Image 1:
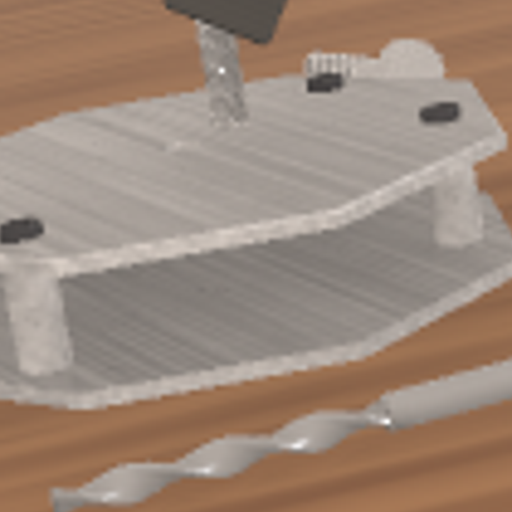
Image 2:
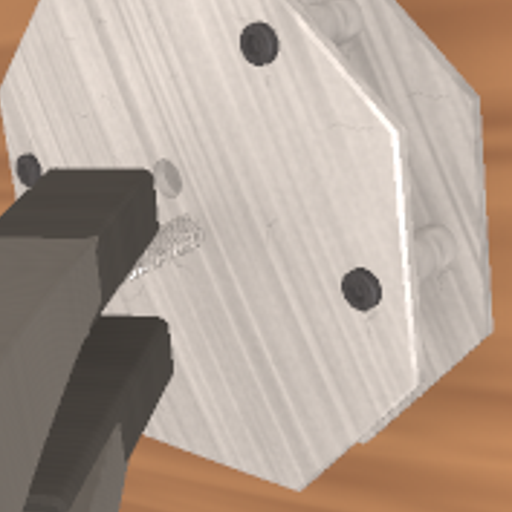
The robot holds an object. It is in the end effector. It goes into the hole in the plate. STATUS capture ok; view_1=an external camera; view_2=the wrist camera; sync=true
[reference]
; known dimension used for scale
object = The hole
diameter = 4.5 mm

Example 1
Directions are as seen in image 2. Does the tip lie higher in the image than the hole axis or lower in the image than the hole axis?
lower
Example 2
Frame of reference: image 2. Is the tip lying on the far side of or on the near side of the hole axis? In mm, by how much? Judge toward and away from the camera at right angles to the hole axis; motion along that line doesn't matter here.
near side, 3 mm
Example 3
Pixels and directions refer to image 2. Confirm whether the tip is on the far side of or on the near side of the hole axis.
near side
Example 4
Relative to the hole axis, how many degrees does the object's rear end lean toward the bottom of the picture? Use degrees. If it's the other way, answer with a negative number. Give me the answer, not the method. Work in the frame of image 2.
1
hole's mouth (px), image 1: [180, 146]
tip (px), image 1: [231, 123]
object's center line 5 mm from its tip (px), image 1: [223, 75]
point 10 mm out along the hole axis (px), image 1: [163, 51]
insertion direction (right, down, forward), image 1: [0.14, 0.95, 0.27]
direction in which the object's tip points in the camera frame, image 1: [0.13, 0.95, 0.29]
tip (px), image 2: [191, 230]
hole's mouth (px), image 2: [167, 178]
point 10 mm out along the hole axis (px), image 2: [97, 206]
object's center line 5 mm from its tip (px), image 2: [157, 246]
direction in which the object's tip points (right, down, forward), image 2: [0.54, -0.33, 0.77]
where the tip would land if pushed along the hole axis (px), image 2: [207, 222]
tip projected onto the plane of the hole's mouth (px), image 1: [235, 146]
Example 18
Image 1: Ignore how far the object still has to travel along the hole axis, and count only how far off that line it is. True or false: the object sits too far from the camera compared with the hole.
False
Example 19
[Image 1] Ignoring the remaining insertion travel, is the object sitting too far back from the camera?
No.
